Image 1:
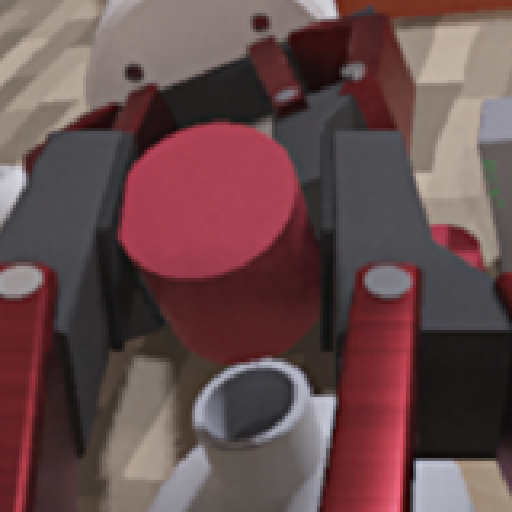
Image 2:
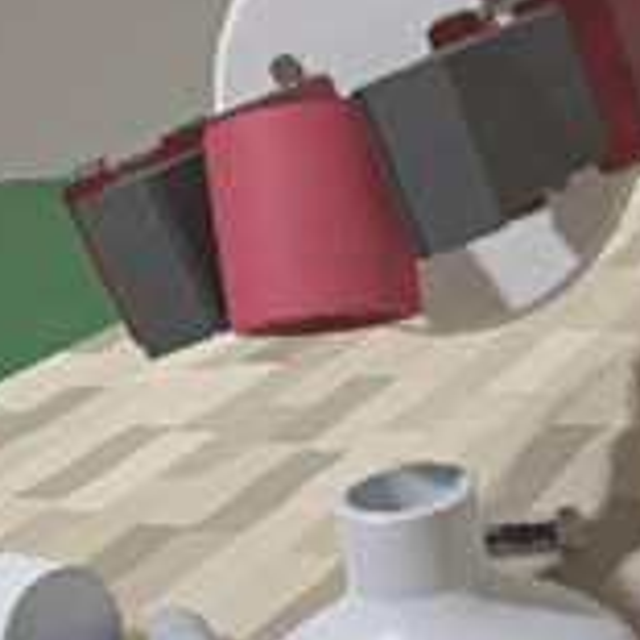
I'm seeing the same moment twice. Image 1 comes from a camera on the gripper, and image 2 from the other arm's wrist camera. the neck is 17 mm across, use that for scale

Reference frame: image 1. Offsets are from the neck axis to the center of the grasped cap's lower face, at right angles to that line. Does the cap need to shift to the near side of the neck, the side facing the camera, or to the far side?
far

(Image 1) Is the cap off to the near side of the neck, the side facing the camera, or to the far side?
near

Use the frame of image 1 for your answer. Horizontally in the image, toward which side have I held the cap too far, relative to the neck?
The right.

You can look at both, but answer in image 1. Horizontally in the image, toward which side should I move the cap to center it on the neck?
The left.

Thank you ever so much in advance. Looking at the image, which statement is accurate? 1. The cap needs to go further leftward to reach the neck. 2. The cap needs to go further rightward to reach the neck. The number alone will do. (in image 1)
1

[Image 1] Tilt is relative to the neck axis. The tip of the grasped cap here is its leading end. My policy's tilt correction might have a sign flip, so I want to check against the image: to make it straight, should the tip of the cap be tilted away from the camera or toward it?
The tip should be tilted toward the camera.

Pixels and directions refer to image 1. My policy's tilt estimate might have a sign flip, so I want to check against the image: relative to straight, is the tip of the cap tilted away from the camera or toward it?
The tip is tilted away from the camera.
